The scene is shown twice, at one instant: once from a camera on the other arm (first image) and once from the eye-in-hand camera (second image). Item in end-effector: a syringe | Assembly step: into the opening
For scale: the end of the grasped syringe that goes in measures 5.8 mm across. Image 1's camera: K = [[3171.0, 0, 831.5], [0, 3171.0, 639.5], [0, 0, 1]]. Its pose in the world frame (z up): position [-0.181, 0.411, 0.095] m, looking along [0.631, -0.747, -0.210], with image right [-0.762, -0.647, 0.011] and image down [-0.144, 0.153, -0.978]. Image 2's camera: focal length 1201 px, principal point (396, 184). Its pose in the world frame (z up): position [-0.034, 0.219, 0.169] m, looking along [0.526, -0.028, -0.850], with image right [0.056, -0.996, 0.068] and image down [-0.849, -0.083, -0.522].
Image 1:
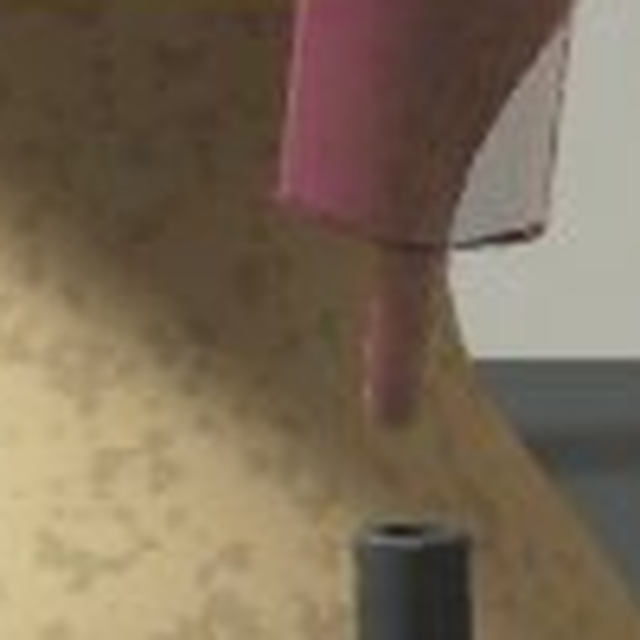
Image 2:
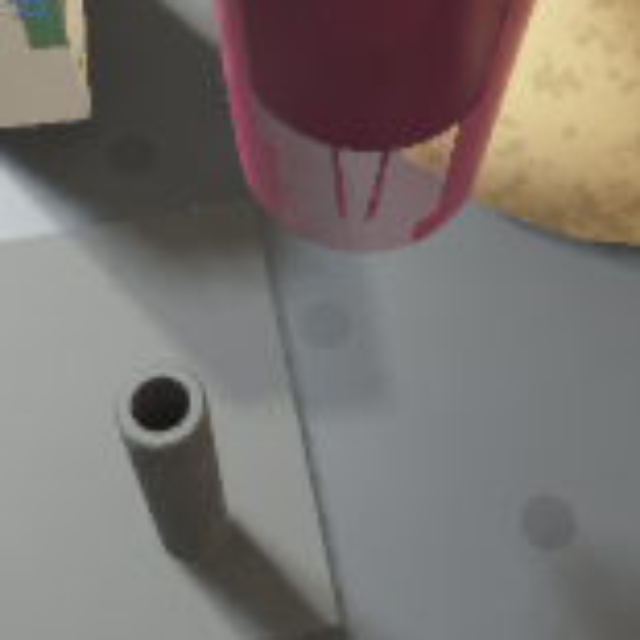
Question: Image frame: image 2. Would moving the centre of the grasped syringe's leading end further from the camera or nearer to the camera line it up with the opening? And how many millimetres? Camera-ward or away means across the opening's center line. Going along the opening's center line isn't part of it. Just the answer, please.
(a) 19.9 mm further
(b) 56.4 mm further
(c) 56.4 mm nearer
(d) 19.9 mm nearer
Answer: d
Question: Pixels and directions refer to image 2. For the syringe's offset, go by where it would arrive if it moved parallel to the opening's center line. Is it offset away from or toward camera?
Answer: Away
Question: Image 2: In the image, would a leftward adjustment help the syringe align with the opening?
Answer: Yes
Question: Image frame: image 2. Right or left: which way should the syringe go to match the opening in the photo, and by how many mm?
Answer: Left, 22.3 mm
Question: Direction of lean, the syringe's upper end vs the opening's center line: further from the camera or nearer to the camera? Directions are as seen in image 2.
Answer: Nearer
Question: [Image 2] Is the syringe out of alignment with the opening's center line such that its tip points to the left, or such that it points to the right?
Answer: Right
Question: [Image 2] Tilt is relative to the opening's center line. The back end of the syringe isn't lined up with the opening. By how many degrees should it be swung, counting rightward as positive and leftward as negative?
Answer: +2°
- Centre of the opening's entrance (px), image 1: (412, 530)
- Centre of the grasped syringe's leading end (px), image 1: (389, 417)
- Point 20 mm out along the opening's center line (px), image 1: (408, 286)
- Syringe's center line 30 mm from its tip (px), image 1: (427, 90)
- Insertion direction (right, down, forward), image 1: [-0.01, 0.98, 0.21]
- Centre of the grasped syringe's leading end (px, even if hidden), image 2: (357, 203)
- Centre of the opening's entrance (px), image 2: (160, 404)
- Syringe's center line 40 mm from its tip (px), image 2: (369, 37)
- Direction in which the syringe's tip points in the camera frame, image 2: [-0.05, 0.35, 0.94]
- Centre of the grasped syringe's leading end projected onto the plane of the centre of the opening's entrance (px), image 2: (355, 225)
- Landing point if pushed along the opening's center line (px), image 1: (390, 472)
